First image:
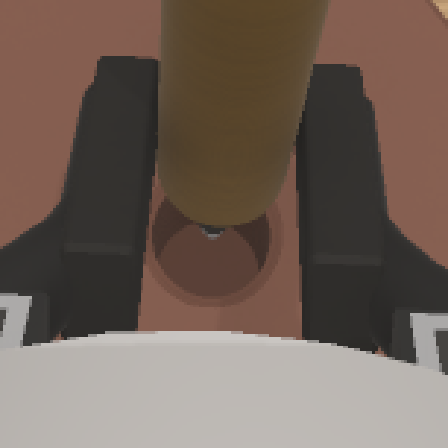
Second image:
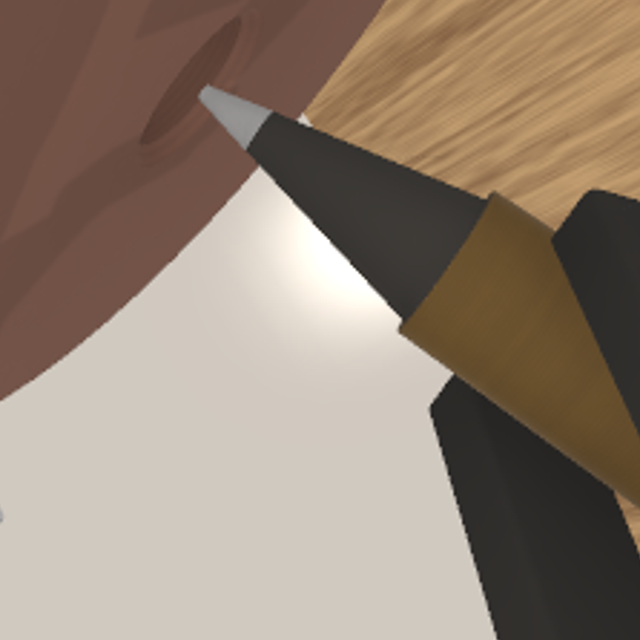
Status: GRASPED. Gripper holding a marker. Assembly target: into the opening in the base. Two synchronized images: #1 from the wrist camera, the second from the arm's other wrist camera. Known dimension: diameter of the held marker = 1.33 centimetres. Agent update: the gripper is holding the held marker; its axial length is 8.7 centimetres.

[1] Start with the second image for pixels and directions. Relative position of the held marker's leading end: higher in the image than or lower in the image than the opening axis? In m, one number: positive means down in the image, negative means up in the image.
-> 0.000

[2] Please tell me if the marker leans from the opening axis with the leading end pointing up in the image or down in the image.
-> Down

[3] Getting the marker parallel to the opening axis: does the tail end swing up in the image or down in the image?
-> Down

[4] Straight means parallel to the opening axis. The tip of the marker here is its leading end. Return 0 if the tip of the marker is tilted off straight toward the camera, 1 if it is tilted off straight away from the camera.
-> 0

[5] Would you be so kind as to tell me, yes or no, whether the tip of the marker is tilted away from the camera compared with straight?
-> No

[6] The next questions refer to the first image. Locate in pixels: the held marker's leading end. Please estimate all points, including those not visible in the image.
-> (211, 232)

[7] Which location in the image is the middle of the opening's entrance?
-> (211, 232)

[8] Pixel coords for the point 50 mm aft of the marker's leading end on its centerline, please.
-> (238, 44)

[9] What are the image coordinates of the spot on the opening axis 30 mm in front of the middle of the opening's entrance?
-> (217, 170)

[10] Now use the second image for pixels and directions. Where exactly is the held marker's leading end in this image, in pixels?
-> (202, 91)

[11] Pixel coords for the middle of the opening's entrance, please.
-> (201, 89)

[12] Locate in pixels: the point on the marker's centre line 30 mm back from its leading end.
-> (535, 323)

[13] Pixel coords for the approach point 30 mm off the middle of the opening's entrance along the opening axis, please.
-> (524, 339)

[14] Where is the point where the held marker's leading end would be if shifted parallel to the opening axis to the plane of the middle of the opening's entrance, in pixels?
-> (200, 89)

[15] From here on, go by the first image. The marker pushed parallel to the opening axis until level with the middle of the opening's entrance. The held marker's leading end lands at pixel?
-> (211, 233)
